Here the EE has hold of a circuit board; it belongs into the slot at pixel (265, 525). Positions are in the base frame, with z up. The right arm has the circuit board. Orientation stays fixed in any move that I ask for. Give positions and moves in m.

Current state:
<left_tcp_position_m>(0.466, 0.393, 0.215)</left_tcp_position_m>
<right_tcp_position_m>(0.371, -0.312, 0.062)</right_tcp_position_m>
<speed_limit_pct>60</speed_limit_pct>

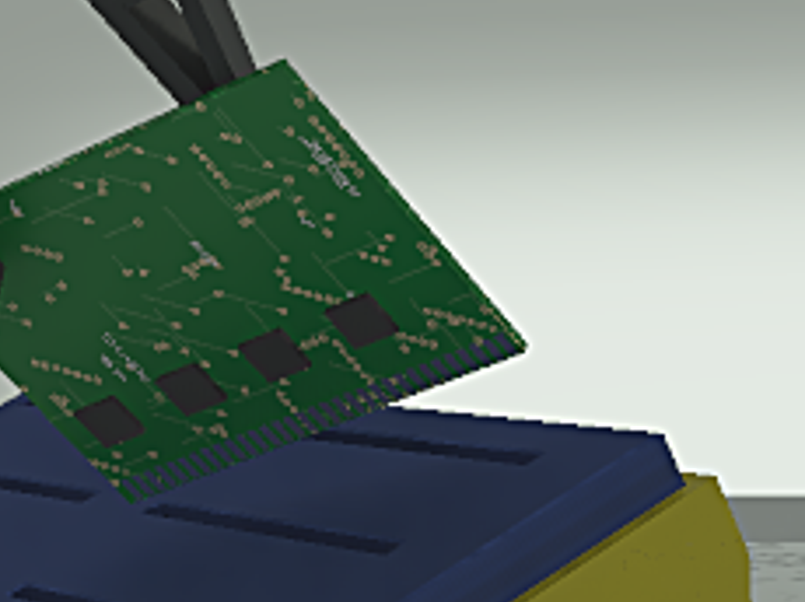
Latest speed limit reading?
60%
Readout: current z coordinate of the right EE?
0.062 m
